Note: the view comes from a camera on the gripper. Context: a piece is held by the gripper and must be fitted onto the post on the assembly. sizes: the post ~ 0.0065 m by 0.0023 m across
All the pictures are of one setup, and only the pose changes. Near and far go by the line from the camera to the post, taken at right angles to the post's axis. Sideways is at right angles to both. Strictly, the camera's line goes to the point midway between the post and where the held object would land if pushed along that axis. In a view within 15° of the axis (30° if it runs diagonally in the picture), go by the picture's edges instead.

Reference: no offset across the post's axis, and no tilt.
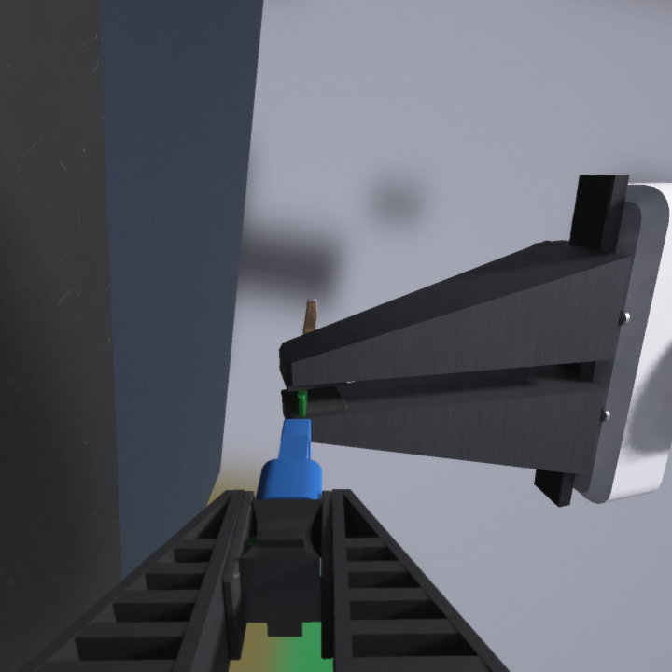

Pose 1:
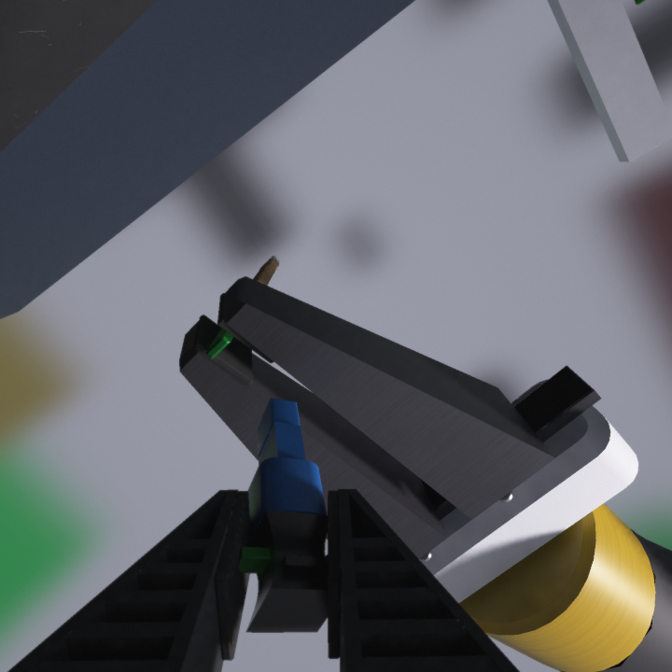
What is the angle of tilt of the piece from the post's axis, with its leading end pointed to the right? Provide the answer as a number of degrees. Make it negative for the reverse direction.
-14

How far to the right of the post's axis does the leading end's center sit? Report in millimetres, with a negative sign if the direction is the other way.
+18.6
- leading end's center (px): (276, 415)
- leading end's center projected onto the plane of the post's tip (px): (278, 406)

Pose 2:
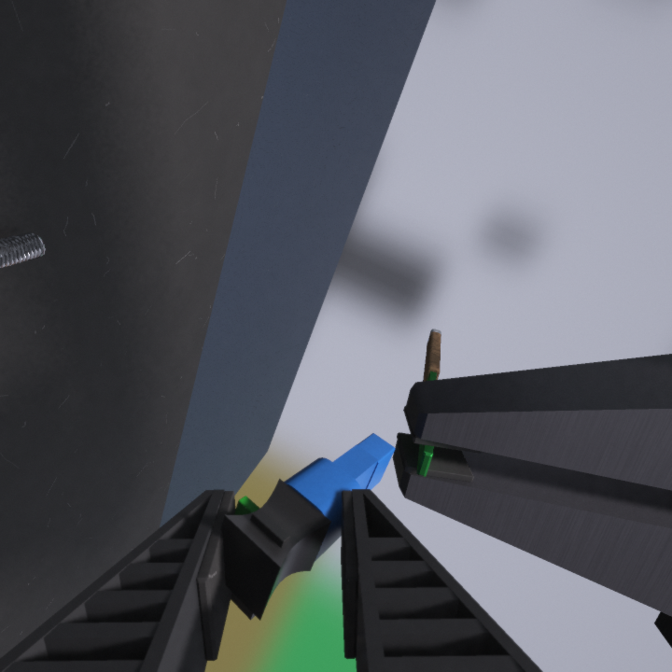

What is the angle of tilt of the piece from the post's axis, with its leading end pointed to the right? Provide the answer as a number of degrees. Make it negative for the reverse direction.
+21

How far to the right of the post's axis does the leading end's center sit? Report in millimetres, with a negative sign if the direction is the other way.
-11.3
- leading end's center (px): (376, 457)
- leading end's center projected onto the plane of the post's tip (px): (378, 452)

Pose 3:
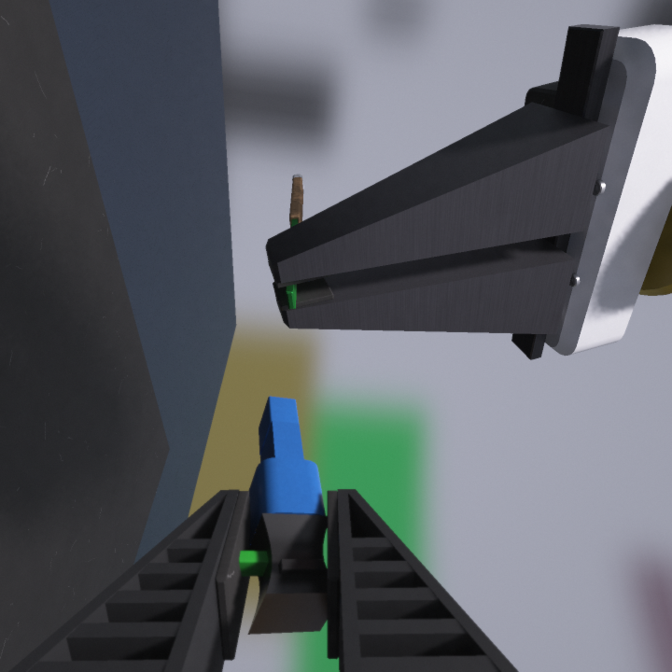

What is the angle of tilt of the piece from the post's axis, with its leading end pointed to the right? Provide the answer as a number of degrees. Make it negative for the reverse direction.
-7

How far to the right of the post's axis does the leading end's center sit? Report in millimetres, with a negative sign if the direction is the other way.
-1.6
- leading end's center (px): (276, 413)
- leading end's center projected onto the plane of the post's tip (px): (285, 308)

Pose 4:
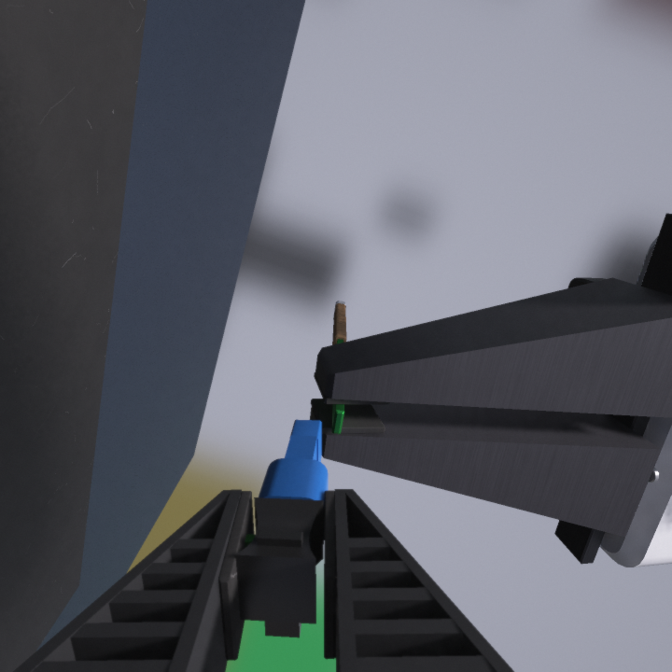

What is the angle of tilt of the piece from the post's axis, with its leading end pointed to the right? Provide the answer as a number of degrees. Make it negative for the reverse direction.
+2

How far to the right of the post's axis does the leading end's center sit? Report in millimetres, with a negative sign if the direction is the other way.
-7.0
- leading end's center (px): (308, 439)
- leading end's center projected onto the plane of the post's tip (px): (308, 433)

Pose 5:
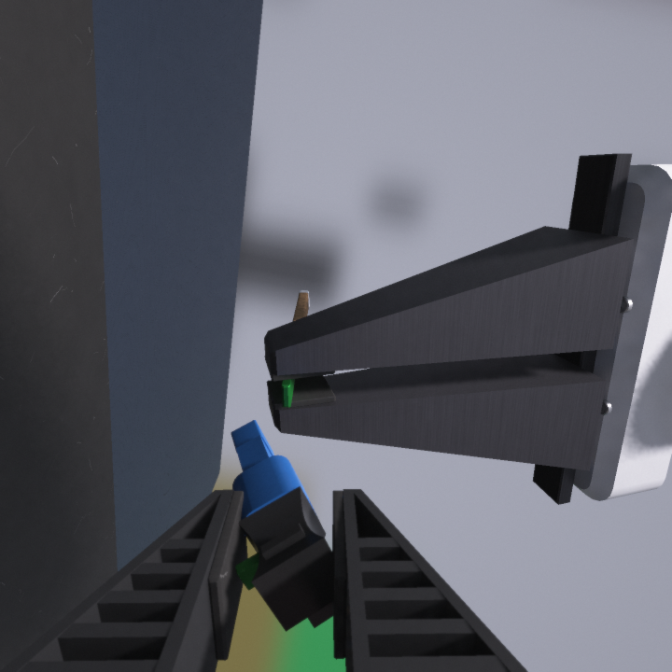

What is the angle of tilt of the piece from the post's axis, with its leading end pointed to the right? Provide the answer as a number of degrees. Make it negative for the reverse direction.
-18

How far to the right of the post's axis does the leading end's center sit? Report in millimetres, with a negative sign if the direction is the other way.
-5.7
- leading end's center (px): (252, 442)
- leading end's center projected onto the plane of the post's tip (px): (259, 416)

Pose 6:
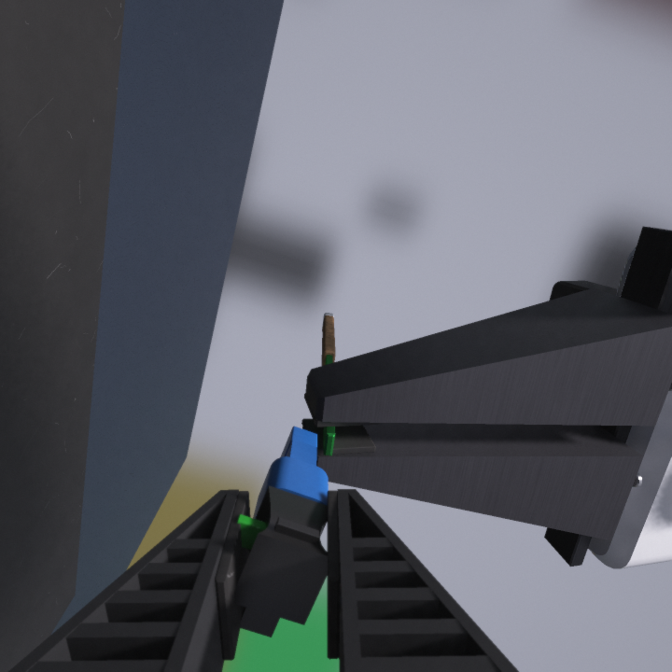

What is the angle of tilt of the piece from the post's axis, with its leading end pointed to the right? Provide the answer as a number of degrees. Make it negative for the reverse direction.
0

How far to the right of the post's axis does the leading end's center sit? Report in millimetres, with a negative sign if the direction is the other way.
-7.8
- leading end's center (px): (297, 448)
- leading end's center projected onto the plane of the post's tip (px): (298, 443)

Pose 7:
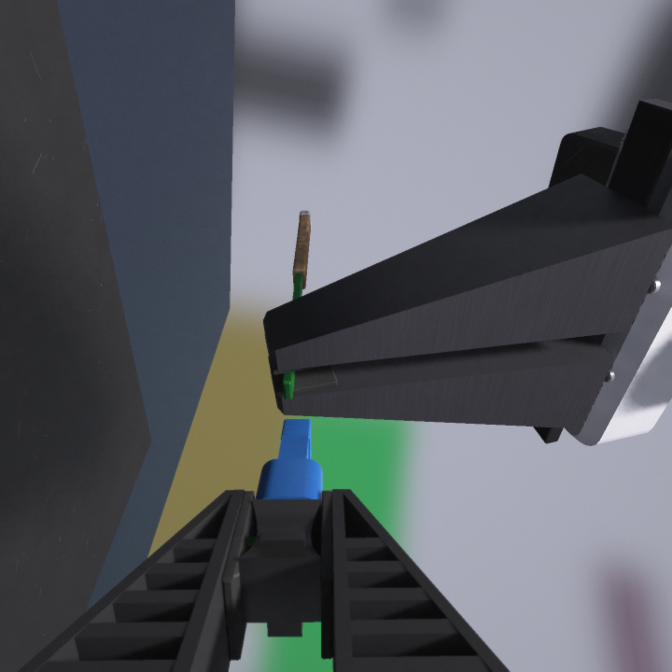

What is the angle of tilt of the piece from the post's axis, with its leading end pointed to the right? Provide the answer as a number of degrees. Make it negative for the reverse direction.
+2

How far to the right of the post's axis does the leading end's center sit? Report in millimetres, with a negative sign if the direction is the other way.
+3.6
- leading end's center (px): (297, 438)
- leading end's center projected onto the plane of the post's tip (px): (300, 398)
